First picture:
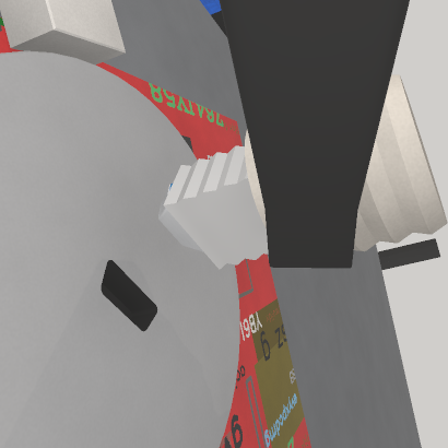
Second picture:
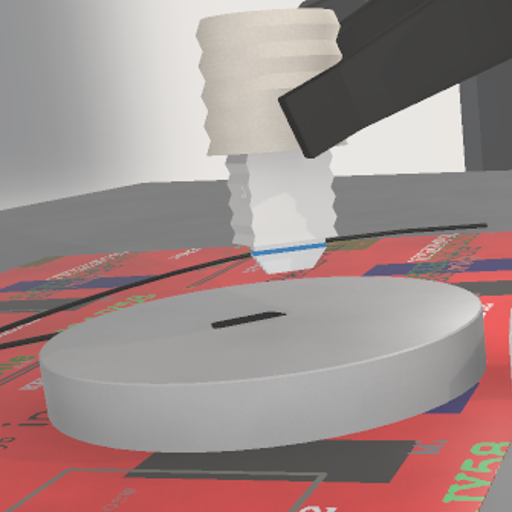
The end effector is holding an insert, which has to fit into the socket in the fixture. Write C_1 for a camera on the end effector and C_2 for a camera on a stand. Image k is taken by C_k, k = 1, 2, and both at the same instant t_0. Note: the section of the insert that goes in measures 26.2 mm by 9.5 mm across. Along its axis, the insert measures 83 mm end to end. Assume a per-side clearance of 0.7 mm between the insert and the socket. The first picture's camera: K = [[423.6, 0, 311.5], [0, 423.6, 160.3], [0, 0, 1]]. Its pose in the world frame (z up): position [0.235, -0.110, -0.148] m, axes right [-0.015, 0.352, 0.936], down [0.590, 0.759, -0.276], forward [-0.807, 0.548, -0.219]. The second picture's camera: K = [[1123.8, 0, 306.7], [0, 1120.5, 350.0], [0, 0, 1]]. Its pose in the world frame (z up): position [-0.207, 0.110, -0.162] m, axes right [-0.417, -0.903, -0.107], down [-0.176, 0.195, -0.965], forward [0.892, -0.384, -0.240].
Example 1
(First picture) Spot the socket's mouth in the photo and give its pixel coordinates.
(129, 298)
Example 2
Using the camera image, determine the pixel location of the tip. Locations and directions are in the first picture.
(173, 226)
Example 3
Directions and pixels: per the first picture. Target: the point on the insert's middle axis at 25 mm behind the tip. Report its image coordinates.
(240, 205)
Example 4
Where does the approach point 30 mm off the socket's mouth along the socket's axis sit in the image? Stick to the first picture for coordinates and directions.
(213, 277)
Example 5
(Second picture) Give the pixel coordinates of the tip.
(287, 270)
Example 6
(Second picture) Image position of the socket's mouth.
(246, 319)
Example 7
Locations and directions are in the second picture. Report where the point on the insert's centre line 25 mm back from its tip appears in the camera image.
(281, 195)
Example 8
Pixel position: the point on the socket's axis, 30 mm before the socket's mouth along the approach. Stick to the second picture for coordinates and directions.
(236, 234)
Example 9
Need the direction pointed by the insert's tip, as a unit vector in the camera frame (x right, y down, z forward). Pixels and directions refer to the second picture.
[0.08, 0.98, 0.20]
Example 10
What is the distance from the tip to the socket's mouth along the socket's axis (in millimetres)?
17.5
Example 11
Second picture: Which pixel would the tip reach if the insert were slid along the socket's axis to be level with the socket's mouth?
(293, 320)
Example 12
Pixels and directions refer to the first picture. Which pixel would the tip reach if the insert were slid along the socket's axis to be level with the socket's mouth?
(128, 238)
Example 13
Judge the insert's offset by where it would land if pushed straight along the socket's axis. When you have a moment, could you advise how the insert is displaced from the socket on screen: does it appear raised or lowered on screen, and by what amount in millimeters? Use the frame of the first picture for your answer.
Raised, 18.7 mm
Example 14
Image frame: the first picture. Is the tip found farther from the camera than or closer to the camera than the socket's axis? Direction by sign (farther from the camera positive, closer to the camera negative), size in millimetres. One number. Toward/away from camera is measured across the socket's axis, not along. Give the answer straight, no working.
+4.9
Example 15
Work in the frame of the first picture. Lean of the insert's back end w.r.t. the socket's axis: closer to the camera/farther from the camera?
Closer
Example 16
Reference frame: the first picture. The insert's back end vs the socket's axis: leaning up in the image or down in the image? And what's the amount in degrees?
1 degree up
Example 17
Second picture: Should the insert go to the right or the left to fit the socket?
It should go to the left.
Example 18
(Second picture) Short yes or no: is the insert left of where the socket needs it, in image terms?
No
